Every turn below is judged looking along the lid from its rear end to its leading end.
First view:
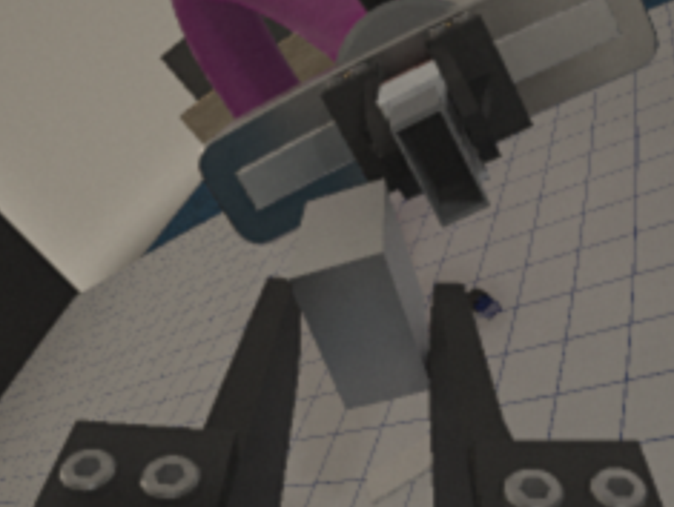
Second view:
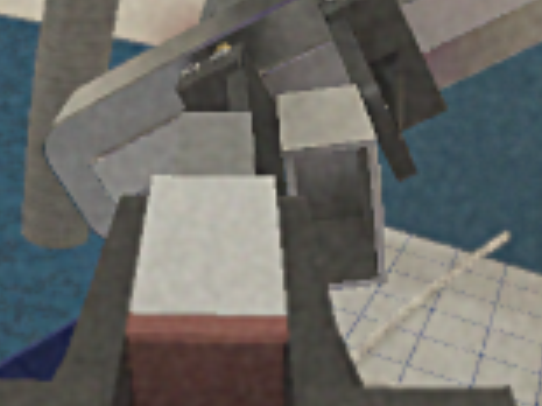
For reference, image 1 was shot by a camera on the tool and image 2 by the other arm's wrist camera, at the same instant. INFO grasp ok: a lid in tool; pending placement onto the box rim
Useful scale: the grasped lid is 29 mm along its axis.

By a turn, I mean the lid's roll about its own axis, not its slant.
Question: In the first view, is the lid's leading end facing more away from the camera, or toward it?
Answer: Away
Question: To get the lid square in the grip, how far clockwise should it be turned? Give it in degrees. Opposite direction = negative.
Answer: 20
